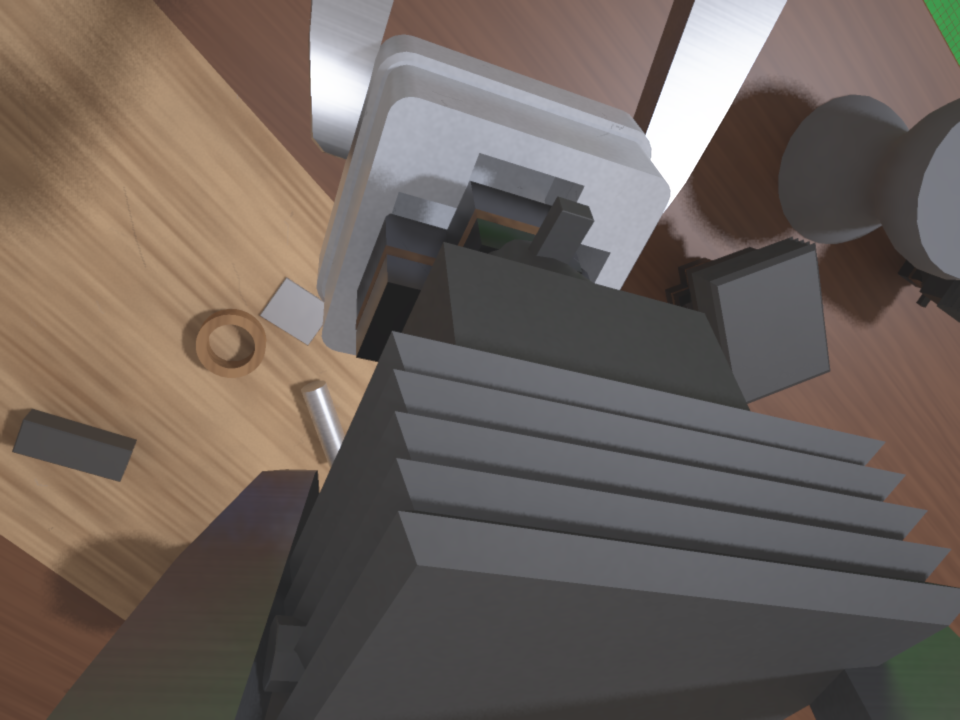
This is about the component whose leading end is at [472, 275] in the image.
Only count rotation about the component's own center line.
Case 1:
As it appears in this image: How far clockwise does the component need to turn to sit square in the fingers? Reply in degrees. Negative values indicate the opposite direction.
-20.7
